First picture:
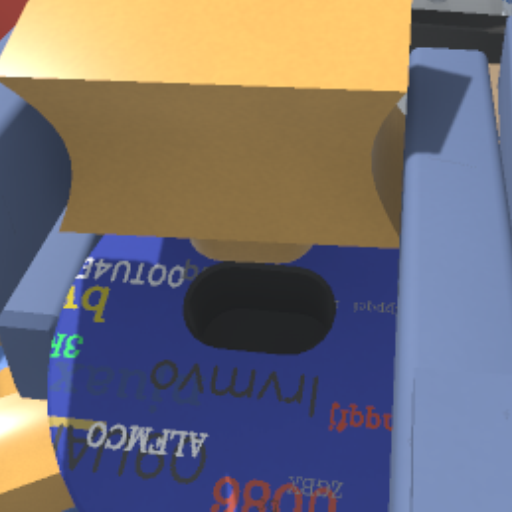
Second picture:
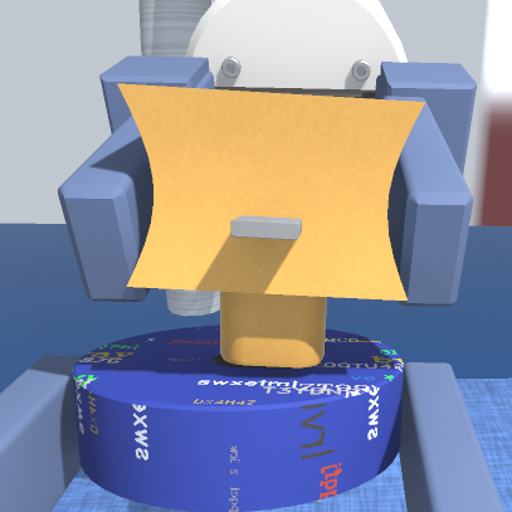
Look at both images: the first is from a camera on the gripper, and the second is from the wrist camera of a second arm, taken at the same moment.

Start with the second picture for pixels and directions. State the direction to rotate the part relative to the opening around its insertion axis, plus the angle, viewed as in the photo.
clockwise, 2°
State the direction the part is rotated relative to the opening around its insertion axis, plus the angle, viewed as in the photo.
counterclockwise, 2°
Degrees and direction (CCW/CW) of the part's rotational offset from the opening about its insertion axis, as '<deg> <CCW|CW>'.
2 CCW
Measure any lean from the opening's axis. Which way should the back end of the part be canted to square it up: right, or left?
It should be canted left.
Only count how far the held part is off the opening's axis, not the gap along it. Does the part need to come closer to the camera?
No.
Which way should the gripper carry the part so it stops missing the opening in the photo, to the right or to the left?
It should carry it to the left.
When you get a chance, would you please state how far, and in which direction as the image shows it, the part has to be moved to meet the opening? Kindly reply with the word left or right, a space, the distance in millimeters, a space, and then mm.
left 1 mm
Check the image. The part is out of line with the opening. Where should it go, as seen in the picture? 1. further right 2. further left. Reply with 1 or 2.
2
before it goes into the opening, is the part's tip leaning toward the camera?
no
